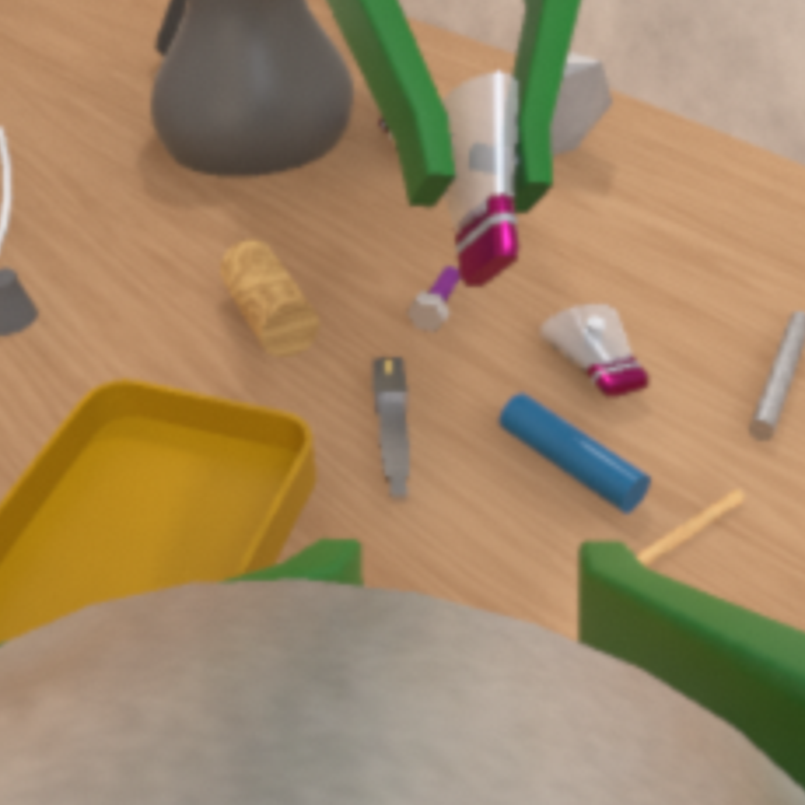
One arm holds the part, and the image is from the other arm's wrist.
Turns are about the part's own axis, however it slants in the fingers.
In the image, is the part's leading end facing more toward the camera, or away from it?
Toward
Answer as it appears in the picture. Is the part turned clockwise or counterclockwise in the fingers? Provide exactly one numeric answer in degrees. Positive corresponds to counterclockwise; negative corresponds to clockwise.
-8
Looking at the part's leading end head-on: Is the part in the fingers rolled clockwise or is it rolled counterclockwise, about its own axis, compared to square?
Clockwise
